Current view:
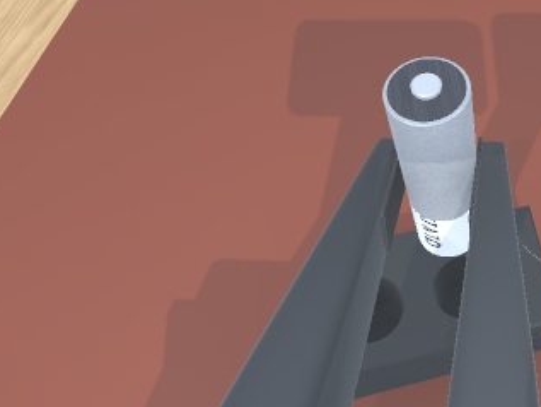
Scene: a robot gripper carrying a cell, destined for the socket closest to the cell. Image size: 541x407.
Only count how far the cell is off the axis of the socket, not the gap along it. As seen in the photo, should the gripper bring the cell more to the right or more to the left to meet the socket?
It should bring it more to the right.

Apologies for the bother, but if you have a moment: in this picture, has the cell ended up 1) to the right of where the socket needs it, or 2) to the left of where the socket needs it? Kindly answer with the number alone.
2

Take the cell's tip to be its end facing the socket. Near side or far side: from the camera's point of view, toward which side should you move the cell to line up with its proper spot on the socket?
Near side

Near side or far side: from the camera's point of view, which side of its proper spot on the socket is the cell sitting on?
Far side

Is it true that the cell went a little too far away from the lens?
Yes
